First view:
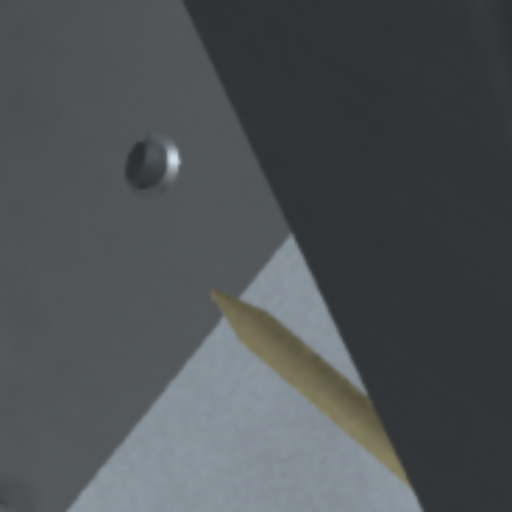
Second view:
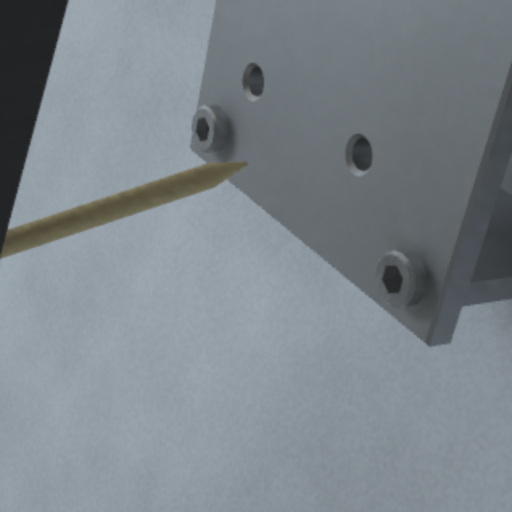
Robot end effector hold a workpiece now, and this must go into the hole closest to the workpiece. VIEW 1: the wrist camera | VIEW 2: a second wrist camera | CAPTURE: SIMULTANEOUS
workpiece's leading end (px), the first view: (212, 291)
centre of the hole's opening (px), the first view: (152, 166)
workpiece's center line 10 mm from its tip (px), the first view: (310, 375)
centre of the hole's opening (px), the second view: (358, 155)
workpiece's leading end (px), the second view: (247, 163)
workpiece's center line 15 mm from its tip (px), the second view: (121, 204)
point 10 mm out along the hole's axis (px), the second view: (281, 163)
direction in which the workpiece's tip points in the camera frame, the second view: [0.95, -0.32, 0.01]
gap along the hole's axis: 10 mm
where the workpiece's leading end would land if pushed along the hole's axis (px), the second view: (323, 154)
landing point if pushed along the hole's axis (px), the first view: (121, 249)

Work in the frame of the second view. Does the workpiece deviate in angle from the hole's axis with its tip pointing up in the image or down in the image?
up

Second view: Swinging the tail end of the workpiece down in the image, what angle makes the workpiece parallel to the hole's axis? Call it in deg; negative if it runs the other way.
-12.2

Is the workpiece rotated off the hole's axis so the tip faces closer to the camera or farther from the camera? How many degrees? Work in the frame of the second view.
16.2 degrees closer

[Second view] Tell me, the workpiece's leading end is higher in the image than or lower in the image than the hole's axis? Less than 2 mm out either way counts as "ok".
ok

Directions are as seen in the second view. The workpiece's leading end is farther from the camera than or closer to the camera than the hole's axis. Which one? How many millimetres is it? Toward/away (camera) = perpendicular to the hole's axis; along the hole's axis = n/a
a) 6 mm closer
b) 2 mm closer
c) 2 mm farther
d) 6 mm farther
d

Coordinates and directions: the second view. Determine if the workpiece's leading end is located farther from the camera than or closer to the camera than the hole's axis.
farther

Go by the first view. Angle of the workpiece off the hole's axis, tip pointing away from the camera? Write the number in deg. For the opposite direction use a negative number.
-14.3
